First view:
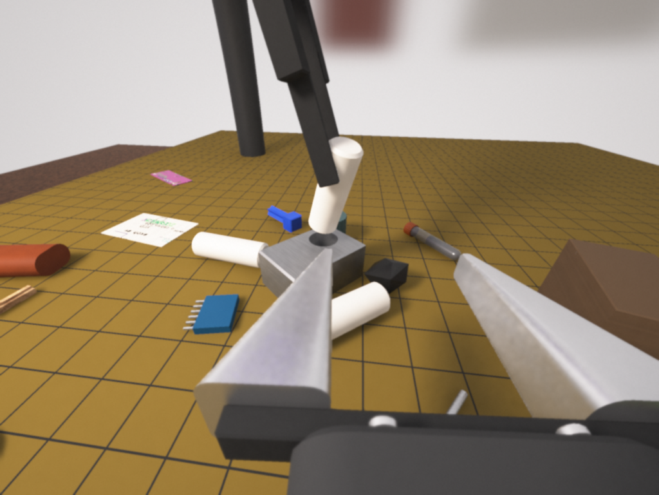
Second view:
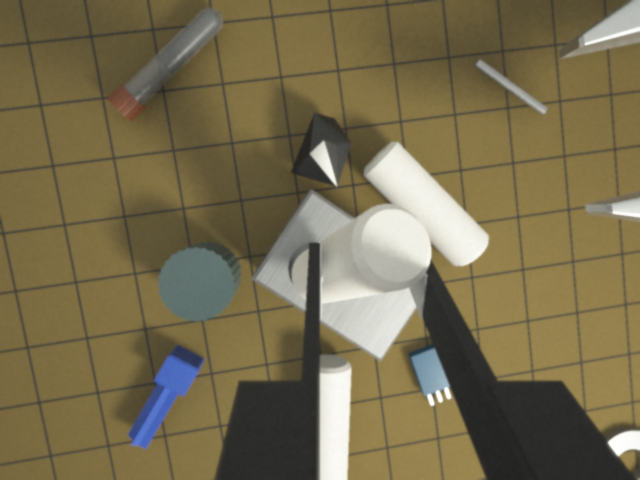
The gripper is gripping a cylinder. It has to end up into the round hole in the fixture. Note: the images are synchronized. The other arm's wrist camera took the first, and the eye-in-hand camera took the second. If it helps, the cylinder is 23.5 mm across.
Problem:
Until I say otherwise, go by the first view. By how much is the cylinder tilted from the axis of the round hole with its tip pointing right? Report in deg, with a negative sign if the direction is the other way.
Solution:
-12
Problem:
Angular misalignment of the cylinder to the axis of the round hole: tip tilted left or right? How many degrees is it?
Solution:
12° left
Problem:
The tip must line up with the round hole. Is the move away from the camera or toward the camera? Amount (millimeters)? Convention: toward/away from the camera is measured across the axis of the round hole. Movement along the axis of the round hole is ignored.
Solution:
0.3 mm toward
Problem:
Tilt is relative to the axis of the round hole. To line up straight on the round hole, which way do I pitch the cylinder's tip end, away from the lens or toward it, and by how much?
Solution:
Toward the lens, 17°
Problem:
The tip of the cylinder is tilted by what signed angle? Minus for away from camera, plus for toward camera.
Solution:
-17°
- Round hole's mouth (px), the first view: [323, 238]
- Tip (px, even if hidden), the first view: [322, 224]
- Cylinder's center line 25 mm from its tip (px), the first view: [329, 201]
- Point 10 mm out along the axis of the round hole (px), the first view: [323, 228]
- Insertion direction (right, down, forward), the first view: [-0.01, 0.84, 0.54]
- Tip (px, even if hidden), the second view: [317, 275]
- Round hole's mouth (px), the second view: [315, 268]
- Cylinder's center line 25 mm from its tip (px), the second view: [337, 268]
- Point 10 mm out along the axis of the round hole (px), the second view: [316, 272]
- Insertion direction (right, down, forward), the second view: [-0.08, -0.08, 0.99]
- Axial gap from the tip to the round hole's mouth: 13.1 mm
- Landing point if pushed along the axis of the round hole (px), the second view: [315, 271]
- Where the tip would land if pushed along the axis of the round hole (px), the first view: [322, 238]
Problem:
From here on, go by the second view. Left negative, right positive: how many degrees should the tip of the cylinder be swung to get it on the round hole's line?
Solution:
13°
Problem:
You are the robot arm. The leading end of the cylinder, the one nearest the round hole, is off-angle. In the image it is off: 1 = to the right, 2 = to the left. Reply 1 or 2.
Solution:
2
